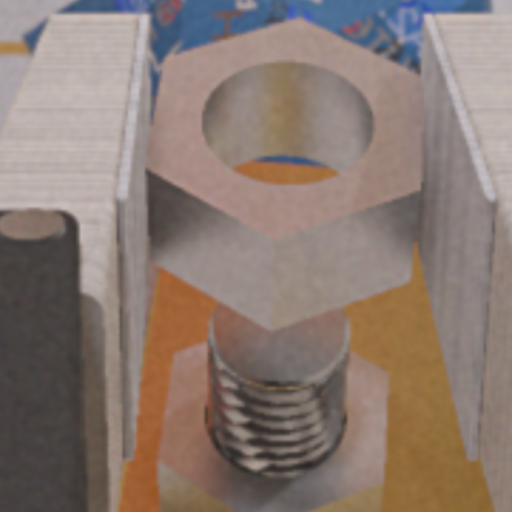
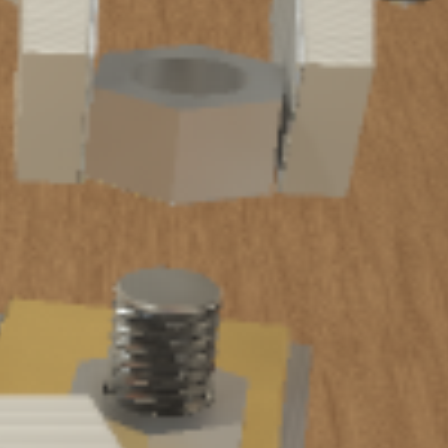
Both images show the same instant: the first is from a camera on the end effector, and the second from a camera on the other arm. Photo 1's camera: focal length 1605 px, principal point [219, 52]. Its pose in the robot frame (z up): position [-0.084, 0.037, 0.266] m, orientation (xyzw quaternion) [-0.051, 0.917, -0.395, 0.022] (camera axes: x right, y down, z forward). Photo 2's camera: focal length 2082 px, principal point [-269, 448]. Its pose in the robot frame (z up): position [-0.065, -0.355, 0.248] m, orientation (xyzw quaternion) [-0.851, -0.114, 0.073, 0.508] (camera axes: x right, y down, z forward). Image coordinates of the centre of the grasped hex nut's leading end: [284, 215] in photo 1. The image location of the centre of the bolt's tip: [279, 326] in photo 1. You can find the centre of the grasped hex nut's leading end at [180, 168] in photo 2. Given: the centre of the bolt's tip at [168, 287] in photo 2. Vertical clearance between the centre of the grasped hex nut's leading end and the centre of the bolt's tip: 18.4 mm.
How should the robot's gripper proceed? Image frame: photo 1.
It's lined up and straight, so slide it straight on.
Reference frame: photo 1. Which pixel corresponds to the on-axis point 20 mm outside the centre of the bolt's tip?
[284, 204]
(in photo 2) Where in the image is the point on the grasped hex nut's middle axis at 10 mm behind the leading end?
[187, 100]
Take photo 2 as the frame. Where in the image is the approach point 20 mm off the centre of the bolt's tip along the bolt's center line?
[181, 157]
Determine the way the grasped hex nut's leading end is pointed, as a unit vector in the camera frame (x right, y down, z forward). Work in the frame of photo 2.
[0.01, 0.88, 0.48]
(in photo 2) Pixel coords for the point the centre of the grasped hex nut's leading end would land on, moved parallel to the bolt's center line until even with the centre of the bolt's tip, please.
[168, 287]
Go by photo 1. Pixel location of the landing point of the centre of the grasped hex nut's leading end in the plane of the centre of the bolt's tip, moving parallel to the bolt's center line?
[279, 326]
